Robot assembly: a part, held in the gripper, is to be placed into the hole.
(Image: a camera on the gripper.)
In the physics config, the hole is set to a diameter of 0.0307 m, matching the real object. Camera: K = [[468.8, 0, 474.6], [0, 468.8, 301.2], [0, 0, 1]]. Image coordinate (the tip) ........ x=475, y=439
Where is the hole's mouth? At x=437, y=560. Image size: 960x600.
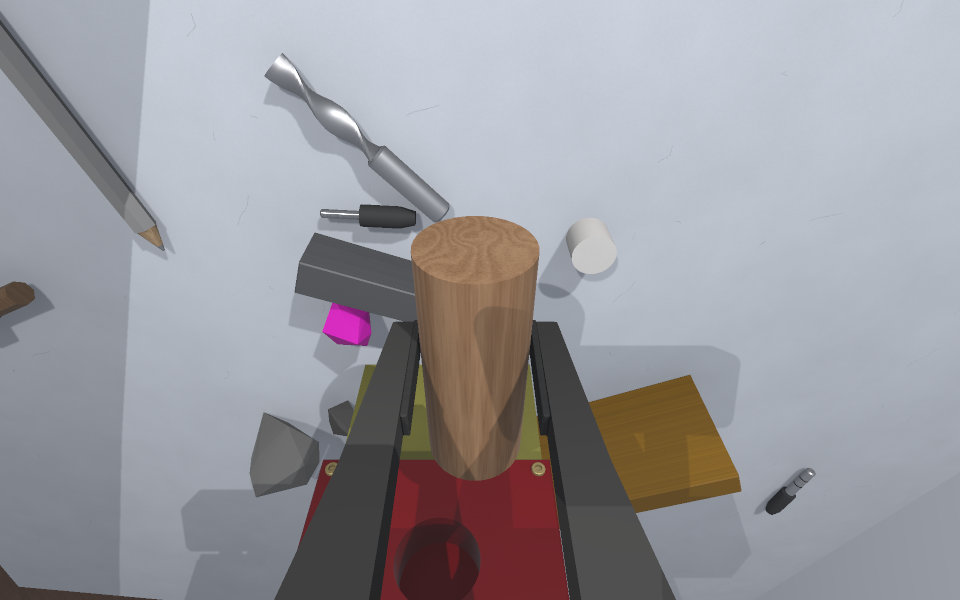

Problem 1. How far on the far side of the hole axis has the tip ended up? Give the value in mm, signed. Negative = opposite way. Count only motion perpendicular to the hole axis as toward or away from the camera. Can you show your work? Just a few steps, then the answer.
Tip at x=475, y=439, hole at x=437, y=560
Gap along the axis ≈ 40.6 mm
Pushed straight in, it lands at x=475, y=502
Its miss has a component of 54.8 px to the far side
Scale that way ≈ 2.69 px/mm
Offset = 54.8 / 2.69 = 20.4 mm
Answer: 20.4
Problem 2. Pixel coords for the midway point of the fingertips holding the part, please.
x=475, y=329
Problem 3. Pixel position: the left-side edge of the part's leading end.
x=430, y=442
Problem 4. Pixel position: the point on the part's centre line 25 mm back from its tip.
x=475, y=389
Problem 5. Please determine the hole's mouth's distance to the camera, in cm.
19.0 cm
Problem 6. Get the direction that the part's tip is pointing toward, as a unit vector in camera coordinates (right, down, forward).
[0.00, 0.78, 0.62]
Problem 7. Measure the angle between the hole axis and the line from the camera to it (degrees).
23
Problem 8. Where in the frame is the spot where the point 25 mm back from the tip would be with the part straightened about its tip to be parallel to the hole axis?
x=475, y=389
